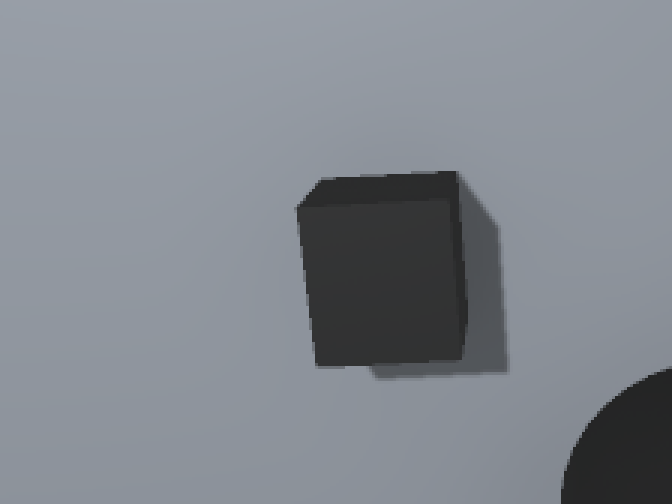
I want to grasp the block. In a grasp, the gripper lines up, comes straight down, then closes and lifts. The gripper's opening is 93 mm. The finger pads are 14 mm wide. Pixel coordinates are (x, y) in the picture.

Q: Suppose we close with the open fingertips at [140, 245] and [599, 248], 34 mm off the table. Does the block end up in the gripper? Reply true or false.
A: false
